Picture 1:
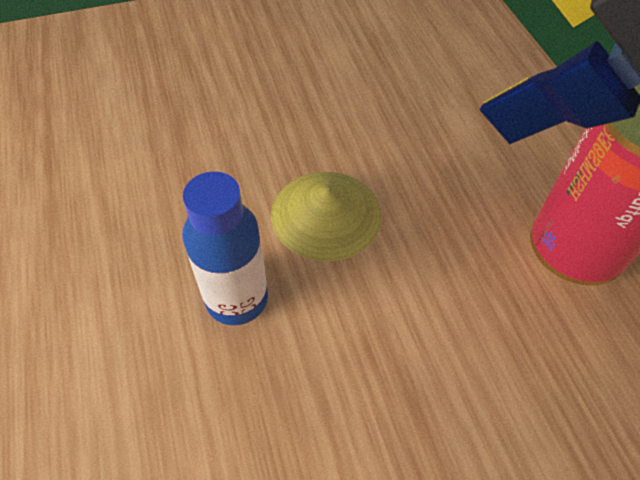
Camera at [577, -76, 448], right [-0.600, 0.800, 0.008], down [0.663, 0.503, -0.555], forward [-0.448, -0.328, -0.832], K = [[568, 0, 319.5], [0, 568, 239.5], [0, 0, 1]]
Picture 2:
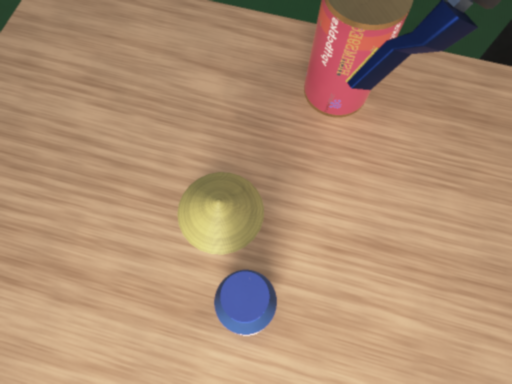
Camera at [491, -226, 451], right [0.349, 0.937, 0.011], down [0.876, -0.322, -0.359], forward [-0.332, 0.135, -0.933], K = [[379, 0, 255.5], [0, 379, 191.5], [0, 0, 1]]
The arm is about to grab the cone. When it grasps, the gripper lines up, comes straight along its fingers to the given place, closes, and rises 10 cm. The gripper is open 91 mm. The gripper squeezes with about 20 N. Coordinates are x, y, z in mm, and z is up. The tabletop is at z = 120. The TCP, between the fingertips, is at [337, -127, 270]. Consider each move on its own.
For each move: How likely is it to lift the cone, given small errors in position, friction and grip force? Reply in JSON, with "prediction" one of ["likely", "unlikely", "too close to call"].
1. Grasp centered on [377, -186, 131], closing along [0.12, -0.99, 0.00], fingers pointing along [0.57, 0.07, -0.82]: {"prediction": "unlikely"}
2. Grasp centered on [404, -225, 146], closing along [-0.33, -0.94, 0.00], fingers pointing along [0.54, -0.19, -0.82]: {"prediction": "unlikely"}
